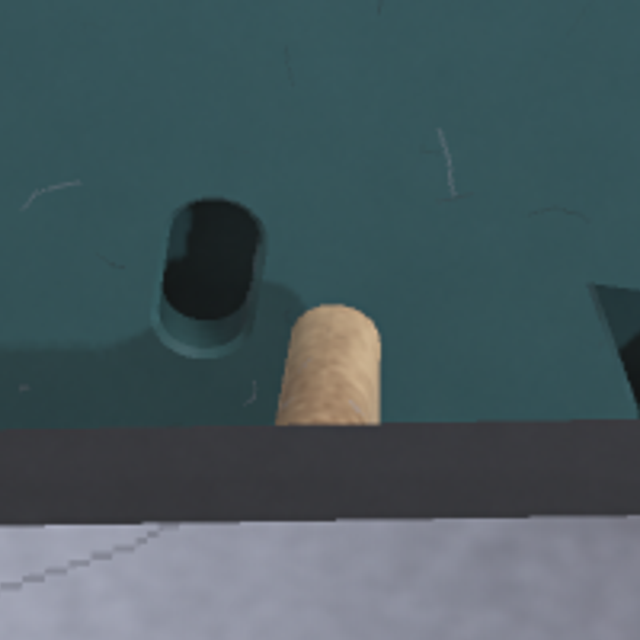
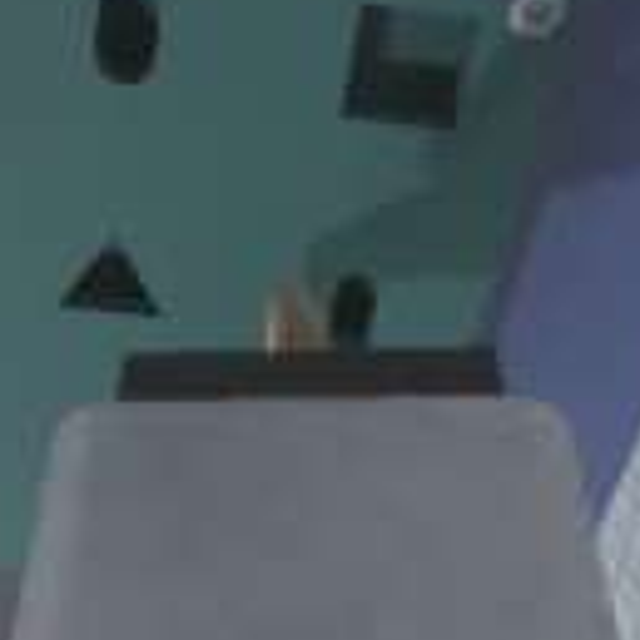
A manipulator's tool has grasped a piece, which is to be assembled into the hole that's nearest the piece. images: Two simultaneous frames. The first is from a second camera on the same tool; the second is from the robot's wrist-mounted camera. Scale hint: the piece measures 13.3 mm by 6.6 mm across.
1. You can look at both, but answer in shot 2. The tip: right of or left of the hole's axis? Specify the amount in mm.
Left, 9.5 mm
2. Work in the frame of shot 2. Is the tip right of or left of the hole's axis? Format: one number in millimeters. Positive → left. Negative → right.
+9.5
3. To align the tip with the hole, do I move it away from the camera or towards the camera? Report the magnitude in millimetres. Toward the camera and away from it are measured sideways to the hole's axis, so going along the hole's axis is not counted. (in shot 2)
Away, 4.1 mm
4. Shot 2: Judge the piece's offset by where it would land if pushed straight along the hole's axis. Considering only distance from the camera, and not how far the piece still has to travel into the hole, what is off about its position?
It is too close to the camera
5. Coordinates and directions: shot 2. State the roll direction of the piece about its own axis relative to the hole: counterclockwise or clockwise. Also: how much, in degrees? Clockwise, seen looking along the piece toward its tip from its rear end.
Counterclockwise, 10 deg
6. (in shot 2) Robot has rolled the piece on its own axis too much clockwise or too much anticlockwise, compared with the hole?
anticlockwise
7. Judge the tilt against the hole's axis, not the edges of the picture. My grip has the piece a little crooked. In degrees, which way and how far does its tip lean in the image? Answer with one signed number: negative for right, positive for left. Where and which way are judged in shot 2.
5°
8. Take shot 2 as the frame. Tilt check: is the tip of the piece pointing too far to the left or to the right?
left
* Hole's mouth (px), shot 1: (208, 280)
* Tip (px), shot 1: (335, 379)
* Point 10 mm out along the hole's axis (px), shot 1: (202, 357)
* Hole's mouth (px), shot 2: (354, 313)
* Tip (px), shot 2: (290, 327)
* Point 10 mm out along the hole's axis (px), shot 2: (359, 354)
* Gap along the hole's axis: 7.8 mm
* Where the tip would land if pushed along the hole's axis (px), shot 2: (289, 296)
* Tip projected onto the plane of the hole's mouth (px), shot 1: (336, 318)
